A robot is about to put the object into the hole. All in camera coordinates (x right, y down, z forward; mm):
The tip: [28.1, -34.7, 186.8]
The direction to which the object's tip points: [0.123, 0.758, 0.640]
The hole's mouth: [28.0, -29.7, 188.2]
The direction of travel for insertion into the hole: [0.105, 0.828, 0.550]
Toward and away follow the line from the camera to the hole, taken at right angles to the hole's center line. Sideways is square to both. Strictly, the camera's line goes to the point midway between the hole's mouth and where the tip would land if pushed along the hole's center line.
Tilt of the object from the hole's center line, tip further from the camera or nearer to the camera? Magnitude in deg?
7° further
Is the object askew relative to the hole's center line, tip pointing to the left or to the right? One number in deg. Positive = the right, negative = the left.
0
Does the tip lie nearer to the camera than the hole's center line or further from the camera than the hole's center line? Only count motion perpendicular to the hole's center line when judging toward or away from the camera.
Further
